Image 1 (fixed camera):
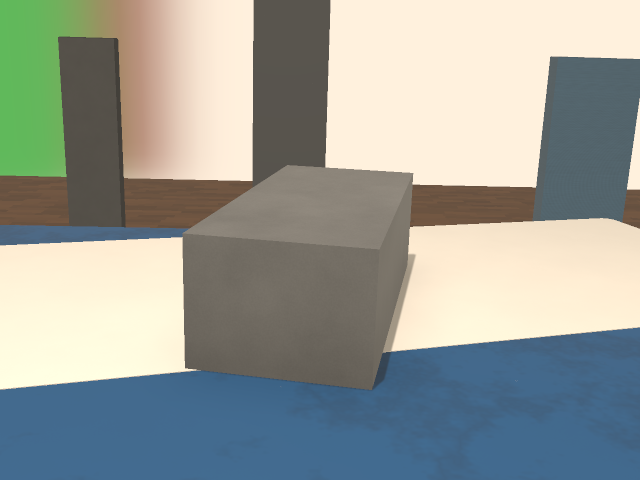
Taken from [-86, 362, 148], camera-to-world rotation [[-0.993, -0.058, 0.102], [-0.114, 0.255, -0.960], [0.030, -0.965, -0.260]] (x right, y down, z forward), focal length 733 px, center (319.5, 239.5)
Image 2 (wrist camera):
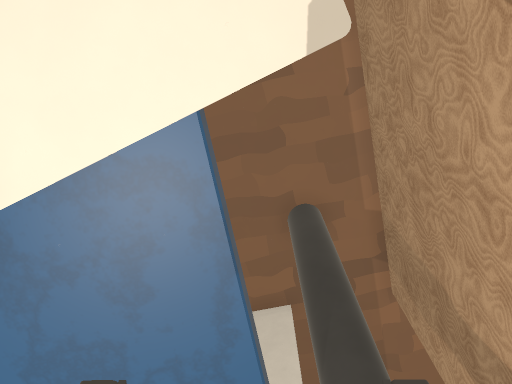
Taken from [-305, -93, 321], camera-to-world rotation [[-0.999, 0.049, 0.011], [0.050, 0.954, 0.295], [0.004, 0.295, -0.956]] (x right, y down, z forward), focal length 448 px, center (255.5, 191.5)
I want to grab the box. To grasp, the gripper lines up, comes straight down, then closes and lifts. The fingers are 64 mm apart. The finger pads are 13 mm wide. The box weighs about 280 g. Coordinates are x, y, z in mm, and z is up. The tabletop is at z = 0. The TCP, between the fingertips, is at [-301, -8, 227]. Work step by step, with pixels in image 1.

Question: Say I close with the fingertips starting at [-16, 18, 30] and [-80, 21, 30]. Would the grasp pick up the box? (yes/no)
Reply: Open fingertips: [252, 284] and [379, 295]
Their height above the table: 30 mm
Way in: a finger hits the box at [387, 223].
Answer: no
